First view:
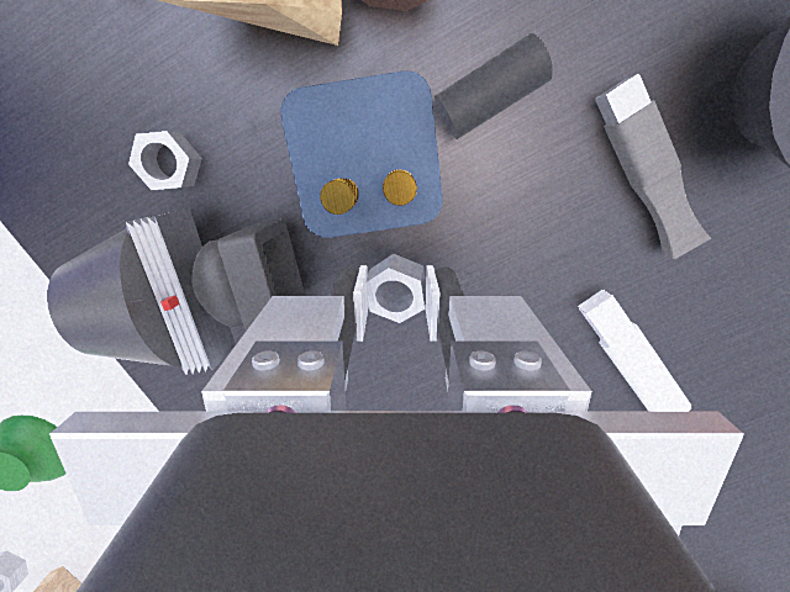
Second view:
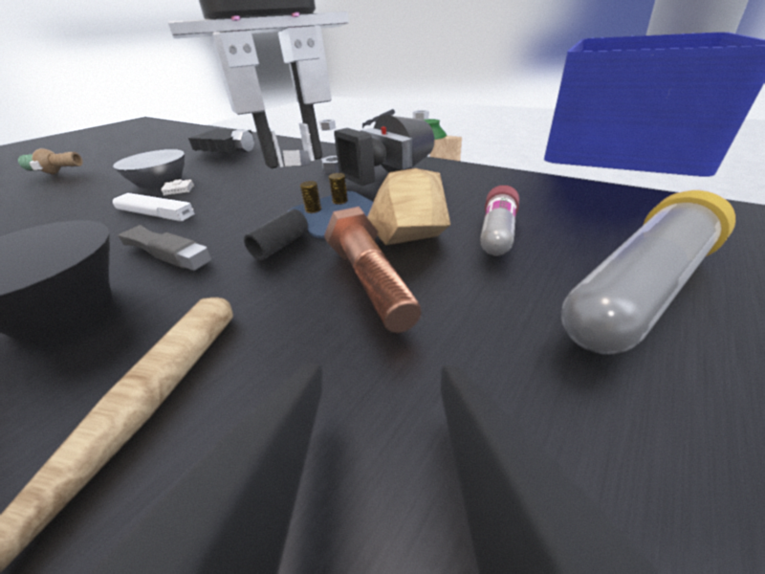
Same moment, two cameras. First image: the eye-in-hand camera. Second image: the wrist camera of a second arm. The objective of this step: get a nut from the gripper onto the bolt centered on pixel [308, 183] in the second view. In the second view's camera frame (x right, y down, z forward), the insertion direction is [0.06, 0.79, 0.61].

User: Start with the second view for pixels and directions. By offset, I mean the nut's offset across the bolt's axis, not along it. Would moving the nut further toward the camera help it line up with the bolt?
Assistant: Yes
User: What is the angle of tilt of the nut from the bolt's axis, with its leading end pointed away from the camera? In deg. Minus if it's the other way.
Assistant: -17
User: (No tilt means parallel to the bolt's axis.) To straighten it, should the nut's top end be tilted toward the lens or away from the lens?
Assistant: Toward the lens, 17 degrees.
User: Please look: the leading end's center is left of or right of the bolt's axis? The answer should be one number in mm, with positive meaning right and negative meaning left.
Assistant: -6.4
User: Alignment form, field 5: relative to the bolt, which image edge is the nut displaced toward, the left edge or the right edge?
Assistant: Left edge
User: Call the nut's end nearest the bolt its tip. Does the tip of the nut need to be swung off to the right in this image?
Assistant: Yes.
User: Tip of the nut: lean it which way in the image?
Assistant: Right
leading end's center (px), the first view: (398, 280)
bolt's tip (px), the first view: (399, 188)
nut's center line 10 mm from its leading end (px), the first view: (394, 296)
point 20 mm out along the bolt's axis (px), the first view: (400, 193)
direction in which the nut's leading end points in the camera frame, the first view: [0.15, -0.55, 0.82]
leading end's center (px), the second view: (295, 166)
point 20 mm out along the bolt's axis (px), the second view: (302, 153)
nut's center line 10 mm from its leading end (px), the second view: (293, 151)
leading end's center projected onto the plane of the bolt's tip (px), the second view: (296, 170)
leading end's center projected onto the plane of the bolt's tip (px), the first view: (398, 278)
